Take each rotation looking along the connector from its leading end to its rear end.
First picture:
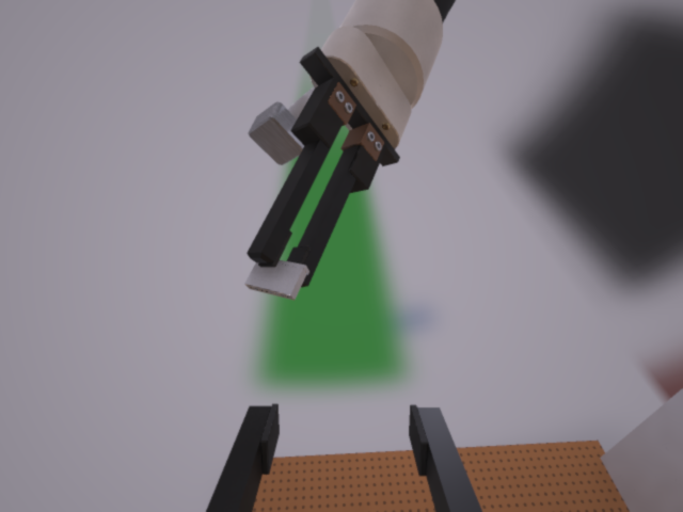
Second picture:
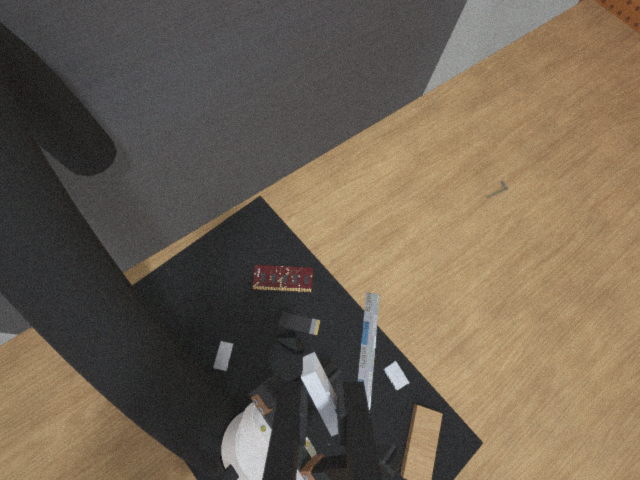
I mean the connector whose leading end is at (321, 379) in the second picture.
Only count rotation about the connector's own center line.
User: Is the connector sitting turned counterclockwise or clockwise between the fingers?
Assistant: Clockwise
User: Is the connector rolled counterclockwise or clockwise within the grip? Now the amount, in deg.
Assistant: Clockwise, 25°
